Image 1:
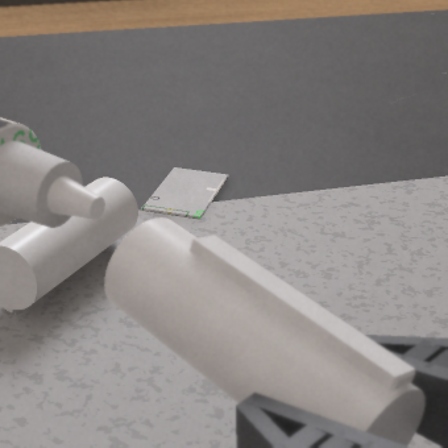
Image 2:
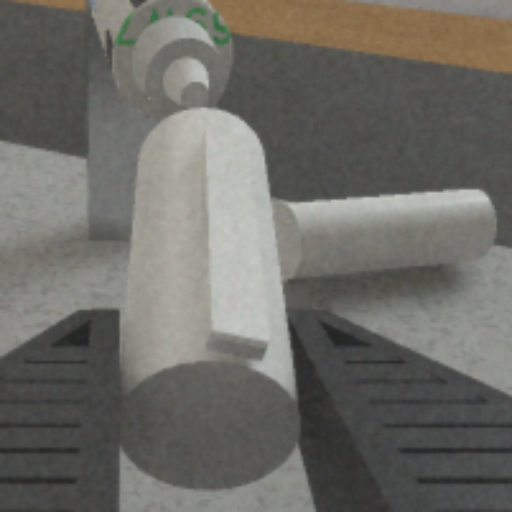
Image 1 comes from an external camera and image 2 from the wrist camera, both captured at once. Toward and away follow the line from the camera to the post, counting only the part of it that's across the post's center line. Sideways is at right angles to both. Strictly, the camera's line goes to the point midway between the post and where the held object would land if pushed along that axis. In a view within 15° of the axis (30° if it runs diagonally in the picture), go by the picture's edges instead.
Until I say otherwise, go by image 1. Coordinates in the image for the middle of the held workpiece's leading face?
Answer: (141, 261)
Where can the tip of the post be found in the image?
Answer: (97, 208)
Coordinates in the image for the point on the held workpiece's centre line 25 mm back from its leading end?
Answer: (239, 333)
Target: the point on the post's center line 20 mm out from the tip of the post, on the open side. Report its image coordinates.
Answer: (181, 238)
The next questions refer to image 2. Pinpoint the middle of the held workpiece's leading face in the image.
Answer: (200, 166)
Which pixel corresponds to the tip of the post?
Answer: (195, 96)
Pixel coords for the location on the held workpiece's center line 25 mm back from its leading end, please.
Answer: (203, 261)
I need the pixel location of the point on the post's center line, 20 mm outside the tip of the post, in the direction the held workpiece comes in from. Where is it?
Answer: (218, 134)
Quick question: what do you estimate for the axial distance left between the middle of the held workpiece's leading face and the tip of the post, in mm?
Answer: 11
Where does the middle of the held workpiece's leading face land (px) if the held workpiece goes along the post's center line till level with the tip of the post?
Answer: (189, 143)
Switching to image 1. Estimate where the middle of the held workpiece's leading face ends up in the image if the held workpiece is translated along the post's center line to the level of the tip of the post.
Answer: (96, 244)
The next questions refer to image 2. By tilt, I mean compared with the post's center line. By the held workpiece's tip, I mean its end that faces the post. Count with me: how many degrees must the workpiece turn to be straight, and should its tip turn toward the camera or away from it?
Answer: 4 degrees, away from the camera.
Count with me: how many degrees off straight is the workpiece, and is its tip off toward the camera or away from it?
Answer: 4 degrees, toward the camera.
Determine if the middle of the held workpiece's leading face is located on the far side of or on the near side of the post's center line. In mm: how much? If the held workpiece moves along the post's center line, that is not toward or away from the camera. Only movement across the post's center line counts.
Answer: 6 mm to the far side
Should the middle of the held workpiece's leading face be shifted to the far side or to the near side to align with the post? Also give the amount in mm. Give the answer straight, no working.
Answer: 6 mm to the near side
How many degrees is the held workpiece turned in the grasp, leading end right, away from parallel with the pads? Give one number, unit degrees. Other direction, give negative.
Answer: 3
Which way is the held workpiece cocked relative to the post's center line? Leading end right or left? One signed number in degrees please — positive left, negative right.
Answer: -12
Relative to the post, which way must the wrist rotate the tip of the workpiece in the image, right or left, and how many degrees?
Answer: Left, 12 degrees
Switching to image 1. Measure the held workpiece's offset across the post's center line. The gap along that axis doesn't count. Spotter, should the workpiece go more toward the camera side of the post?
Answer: Yes
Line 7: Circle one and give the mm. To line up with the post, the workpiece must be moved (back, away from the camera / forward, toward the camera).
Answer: Forward, toward the camera, 4 mm
